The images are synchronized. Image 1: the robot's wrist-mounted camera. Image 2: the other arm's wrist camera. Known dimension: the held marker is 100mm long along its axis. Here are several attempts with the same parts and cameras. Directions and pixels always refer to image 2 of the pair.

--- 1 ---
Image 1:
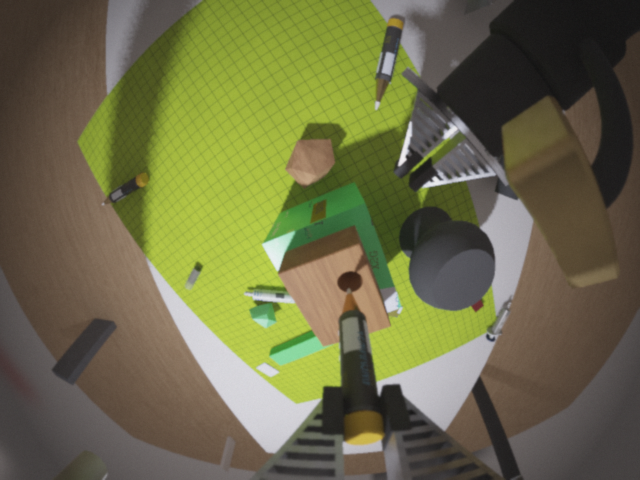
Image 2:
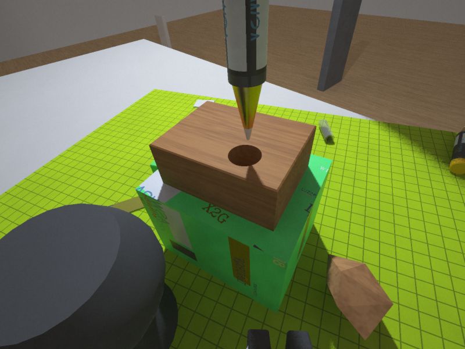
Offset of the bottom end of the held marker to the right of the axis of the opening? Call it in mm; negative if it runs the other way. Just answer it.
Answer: 2.0
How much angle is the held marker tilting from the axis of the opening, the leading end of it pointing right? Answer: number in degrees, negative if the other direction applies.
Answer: 0
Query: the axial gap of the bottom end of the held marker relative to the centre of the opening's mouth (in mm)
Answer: 10.0 mm

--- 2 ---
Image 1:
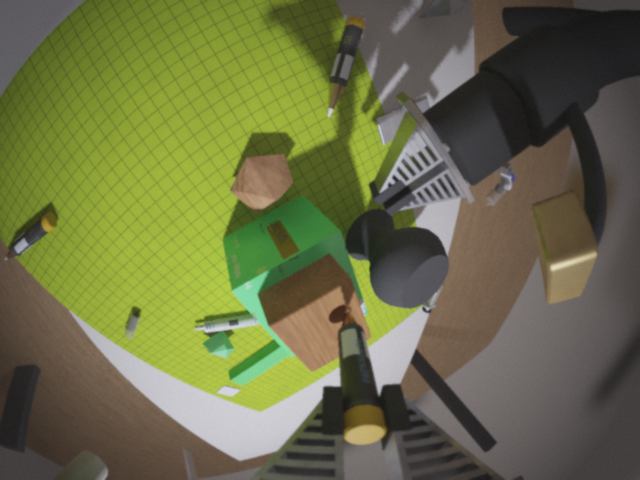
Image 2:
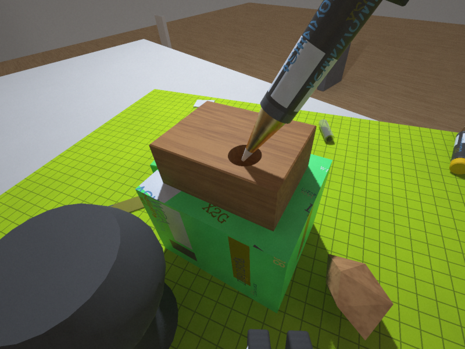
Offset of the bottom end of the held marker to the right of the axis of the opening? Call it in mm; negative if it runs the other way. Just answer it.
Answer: -1.1
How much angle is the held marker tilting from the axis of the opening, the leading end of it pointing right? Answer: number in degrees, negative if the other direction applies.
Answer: -30
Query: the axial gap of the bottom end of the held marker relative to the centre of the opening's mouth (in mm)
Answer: 1.2 mm

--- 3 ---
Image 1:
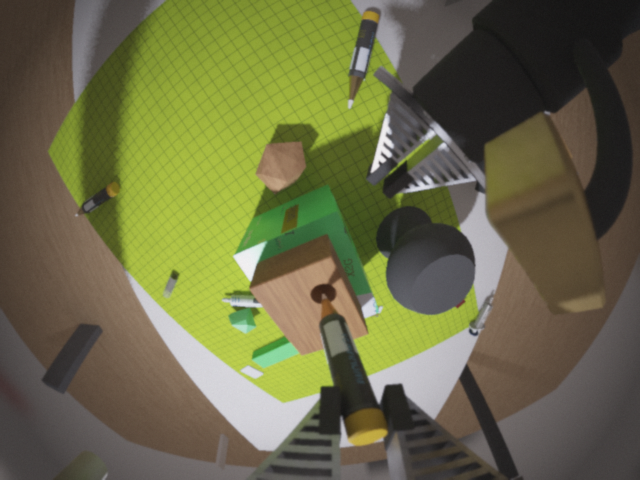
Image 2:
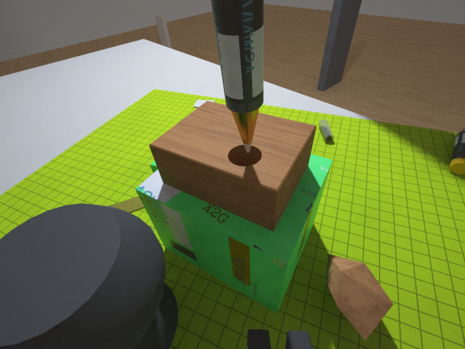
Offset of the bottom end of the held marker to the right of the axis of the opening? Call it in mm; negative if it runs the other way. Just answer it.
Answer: 1.8
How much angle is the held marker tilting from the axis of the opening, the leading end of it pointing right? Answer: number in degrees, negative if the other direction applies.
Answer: 2
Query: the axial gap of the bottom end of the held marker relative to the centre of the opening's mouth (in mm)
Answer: 3.6 mm

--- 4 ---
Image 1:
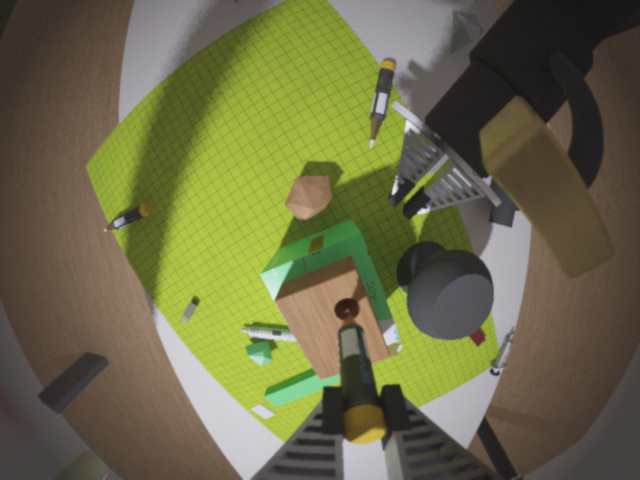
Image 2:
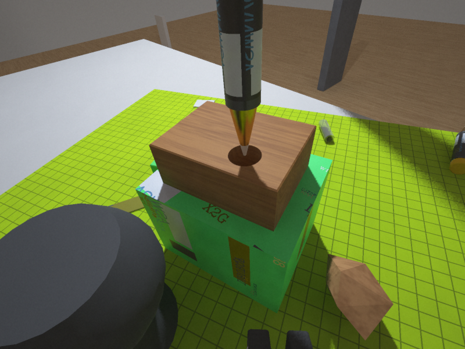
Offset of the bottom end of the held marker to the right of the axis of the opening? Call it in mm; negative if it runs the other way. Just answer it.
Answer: 0.0
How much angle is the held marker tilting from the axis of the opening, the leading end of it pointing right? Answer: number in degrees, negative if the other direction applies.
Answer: 0
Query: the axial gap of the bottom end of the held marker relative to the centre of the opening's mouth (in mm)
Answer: 0.2 mm
